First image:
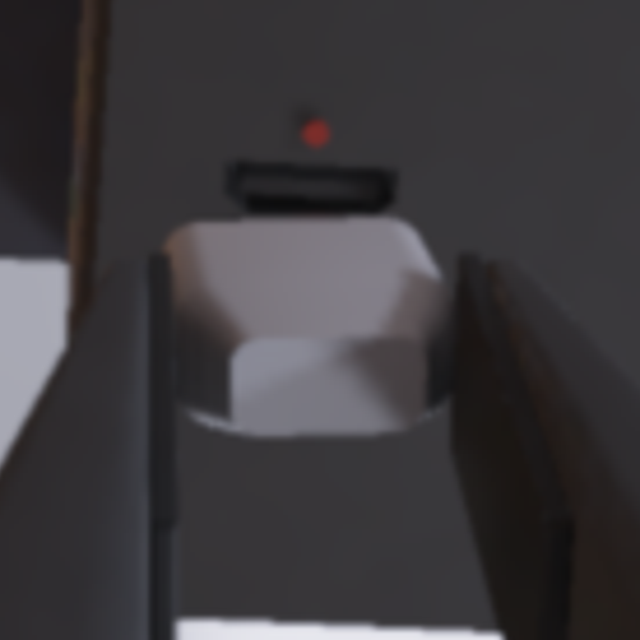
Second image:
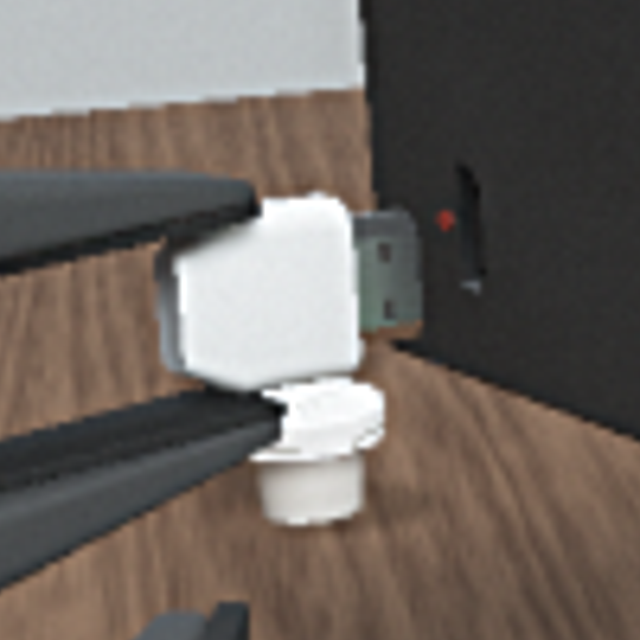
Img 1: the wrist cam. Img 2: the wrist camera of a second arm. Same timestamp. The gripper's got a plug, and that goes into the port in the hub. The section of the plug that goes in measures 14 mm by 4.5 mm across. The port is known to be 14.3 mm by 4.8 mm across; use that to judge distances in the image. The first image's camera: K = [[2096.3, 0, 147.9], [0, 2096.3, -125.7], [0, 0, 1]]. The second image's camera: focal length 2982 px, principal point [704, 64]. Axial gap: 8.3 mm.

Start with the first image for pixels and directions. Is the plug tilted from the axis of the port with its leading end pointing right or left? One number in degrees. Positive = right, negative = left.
-3

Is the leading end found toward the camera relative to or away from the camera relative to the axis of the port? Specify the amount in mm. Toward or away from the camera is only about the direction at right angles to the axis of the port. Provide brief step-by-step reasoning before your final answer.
The first image: leading end at [277, 242], port at [310, 191]
The second image: leading end at [413, 273], port at [470, 228]
Let g be the gap along the axis, d the offset away from the first image's camera, and s the offset to the right in the first image
s ≈ -3.5 mm
In the first image it looks 3.2 mm out along the axis: 0.38 g + 0.93 d + 0.02 s = 3.2
In the second image it looks 7.1 mm out along the axis: 0.87 g - 0.5 d + 0.01 s = 7.1
Solving: g = 8.3 mm, d = 0.1 mm
Answer: away, 0.1 mm

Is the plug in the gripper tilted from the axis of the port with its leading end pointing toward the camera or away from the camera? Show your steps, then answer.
Leading end at [277, 242]
20 mm back along its center line: [311, 337]
If it were straight, that would be at [300, 356]
The difference has a component of 15.4 px toward the camera
At about 13.35 px/mm, that's 15.4 / 13.35 = 1.2 mm
Its rear end leans asin(1.2 / 20) = 3° that way, so its leading end points away from the camera
Answer: away

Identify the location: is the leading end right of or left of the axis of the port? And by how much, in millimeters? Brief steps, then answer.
Leading end at [277, 242], port at [310, 191]
Gap along the axis ≈ 8.3 mm
Pushed straight in, it lands at [268, 202]
Its miss has a component of 42.9 px left
Scale that way ≈ 12.16 px/mm
Offset = 42.9 / 12.16 = 3.5 mm
Answer: left, 3.5 mm
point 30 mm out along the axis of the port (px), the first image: [352, 354]
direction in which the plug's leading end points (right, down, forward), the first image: [-0.06, -0.16, 0.99]
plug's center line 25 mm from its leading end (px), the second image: [199, 306]
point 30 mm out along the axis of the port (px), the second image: [228, 278]
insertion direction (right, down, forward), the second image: [0.81, -0.15, 0.57]
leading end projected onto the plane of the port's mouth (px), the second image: [478, 259]
